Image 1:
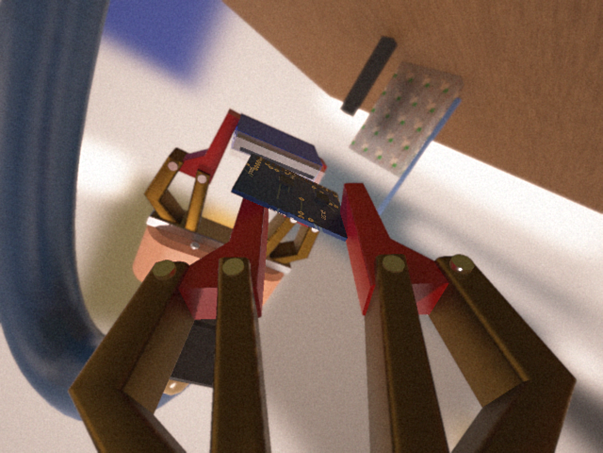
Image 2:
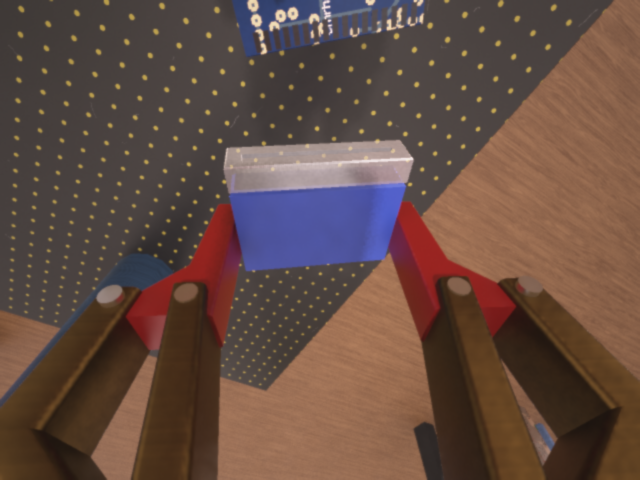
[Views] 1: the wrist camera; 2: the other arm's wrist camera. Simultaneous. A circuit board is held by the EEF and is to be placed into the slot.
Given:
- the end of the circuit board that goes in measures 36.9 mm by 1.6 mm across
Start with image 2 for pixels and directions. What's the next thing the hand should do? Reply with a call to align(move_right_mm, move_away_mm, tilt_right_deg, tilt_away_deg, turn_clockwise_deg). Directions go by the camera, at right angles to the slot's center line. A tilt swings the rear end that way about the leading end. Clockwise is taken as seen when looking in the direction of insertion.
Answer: align(-2.0, -7.2, 9, 0, 0)
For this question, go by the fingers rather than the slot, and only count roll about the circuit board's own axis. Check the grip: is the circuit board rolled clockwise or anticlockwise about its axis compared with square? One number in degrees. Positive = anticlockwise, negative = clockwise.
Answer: -26.0
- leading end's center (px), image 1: [295, 175]
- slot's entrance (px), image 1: [278, 164]
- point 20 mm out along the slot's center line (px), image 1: [280, 184]
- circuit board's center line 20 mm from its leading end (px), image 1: [293, 197]
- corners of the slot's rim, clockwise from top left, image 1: [240, 146], [314, 176], [313, 179], [239, 150]
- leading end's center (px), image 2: [333, 40]
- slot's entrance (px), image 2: [318, 152]
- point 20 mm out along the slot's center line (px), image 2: [322, 60]
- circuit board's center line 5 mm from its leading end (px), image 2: [331, 10]
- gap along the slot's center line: 0.022 m
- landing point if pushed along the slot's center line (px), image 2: [327, 139]
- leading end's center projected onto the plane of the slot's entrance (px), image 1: [291, 153]
